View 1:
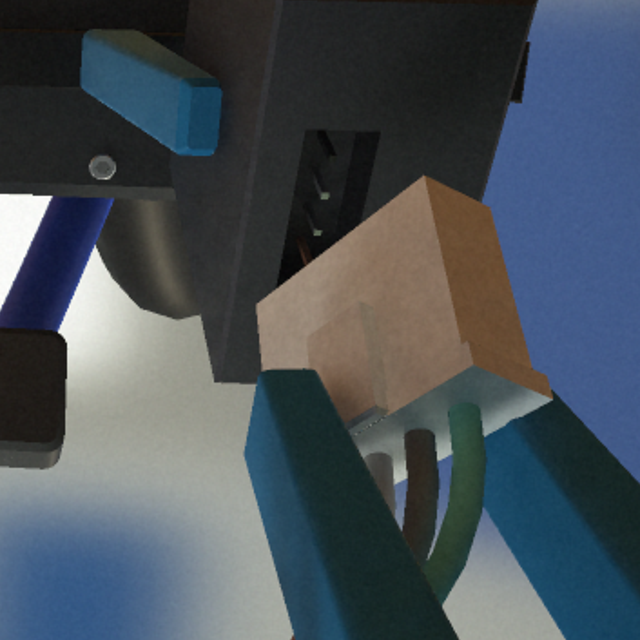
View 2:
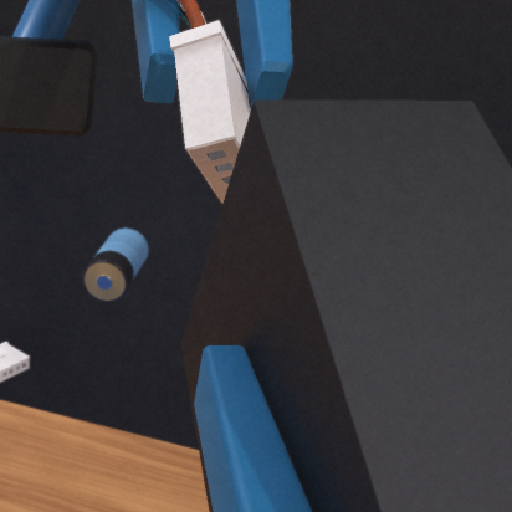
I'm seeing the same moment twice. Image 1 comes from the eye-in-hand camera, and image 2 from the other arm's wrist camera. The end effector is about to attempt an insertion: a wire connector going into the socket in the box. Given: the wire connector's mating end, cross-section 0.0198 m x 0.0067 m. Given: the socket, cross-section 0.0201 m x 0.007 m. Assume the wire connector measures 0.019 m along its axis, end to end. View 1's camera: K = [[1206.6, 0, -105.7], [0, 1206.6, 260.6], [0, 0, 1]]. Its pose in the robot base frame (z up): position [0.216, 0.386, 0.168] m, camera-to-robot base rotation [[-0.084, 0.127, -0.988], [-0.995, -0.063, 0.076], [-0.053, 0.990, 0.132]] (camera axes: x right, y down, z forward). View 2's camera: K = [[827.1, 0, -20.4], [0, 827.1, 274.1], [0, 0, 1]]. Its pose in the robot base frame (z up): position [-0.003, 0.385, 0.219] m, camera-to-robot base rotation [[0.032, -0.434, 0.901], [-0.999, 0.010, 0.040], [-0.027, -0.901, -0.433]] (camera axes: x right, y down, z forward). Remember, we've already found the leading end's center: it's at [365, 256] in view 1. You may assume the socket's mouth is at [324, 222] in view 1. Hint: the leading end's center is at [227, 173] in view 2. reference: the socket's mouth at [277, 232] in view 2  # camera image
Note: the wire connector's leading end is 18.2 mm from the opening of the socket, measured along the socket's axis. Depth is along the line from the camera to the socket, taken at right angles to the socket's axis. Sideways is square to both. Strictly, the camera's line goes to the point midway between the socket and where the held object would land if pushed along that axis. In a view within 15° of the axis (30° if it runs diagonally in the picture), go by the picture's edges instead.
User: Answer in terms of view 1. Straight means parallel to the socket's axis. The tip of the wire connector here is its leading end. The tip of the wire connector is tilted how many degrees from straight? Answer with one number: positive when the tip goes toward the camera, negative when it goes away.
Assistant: +16°

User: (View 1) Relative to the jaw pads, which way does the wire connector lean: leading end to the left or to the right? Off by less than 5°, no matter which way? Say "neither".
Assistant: right

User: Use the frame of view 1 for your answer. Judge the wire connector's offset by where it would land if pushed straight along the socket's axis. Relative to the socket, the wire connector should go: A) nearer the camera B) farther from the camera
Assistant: B

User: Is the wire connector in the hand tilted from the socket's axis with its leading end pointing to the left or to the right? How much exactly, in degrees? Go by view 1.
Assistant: 10° right

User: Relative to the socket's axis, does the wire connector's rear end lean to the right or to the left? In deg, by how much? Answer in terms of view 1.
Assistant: 10° left

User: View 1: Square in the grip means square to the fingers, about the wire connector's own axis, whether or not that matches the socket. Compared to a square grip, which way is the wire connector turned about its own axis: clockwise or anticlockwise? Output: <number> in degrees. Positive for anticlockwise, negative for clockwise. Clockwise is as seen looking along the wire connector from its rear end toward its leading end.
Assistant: -26

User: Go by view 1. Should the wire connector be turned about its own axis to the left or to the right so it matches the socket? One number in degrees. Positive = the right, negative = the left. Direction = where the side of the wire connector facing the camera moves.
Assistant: -29
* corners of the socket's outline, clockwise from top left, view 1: [305, 129], [381, 131], [342, 307], [273, 304]
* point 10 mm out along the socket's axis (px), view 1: [346, 275]
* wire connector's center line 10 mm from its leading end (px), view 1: [381, 353]
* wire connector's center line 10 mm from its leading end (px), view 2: [219, 114]
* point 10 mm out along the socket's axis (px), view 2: [261, 177]
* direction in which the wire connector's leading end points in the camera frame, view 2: [0.01, 0.93, -0.36]
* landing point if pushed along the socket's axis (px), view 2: [252, 269]
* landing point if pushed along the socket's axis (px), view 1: [321, 158]

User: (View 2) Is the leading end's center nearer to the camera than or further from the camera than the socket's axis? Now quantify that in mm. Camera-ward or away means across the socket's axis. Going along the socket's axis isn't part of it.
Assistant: 5.9 mm further

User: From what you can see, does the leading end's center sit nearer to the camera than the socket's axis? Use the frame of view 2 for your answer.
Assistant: no
